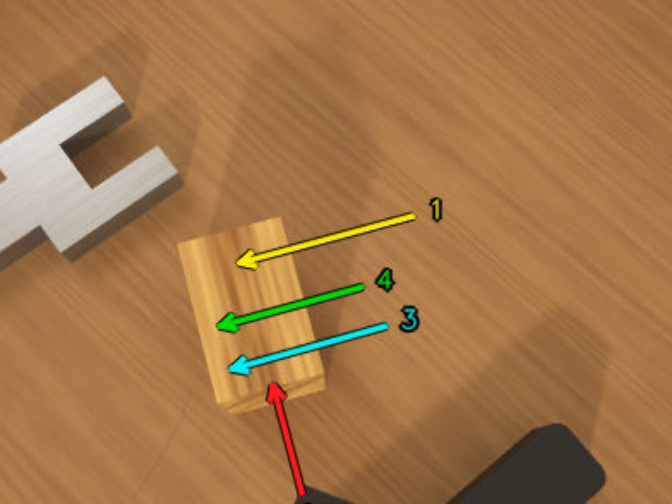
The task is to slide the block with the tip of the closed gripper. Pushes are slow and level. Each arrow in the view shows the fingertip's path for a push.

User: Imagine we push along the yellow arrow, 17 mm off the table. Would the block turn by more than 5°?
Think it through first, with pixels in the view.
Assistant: The push goes from (412, 216) to (239, 262).
In the view, it goes mostly left.
The center of mass is at (255, 320).
The push's line passes above the center of mass.
Pushing left, above the center of mass, turns it counterclockwise.
Answer: Yes.
